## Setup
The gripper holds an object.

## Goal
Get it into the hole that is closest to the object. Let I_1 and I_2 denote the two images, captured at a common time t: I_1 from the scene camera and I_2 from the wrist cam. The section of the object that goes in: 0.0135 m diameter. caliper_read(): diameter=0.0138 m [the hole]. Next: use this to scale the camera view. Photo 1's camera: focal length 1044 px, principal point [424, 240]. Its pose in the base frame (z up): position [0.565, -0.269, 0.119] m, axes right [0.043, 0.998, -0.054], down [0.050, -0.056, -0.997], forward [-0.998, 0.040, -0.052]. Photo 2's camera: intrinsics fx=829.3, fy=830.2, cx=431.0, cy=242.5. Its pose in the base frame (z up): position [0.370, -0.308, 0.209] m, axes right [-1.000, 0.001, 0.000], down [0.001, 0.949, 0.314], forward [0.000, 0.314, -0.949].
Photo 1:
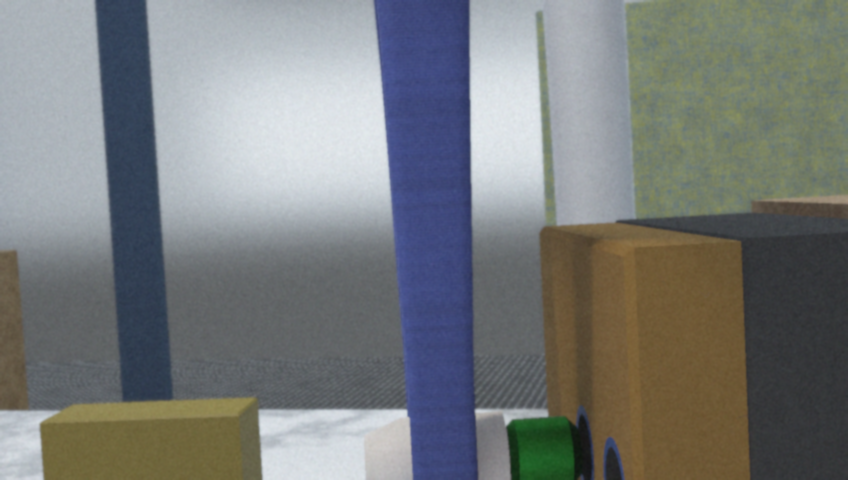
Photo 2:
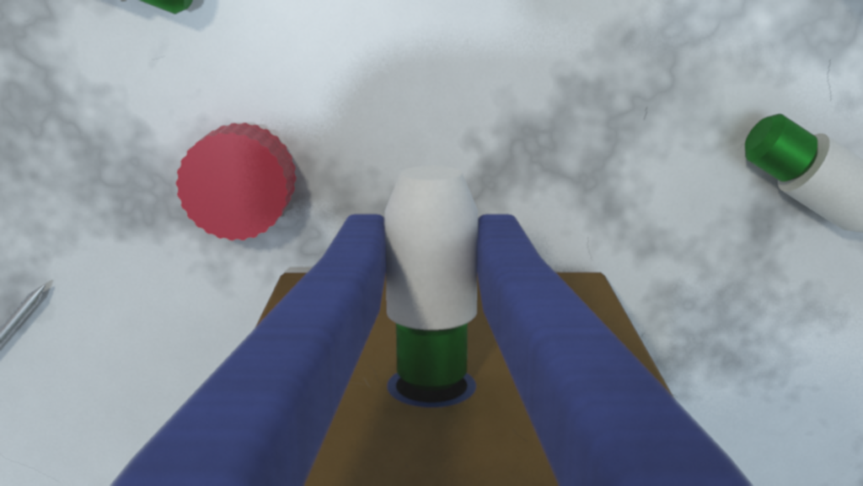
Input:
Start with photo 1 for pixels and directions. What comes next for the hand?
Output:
It's lined up and straight, so slide it straight in.
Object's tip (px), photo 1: [577, 450]
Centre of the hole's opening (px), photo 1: [584, 450]
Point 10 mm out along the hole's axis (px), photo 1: [532, 453]
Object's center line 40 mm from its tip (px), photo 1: [366, 464]
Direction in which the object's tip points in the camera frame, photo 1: [1.00, -0.06, 0.04]
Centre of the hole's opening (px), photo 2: [431, 385]
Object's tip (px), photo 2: [432, 378]
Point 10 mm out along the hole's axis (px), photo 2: [431, 337]
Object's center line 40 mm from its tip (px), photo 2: [431, 174]
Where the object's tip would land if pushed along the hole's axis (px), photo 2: [432, 385]
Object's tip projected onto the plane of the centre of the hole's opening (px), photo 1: [584, 450]
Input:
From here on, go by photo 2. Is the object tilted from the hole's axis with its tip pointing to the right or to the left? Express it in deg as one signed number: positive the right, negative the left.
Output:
0.2
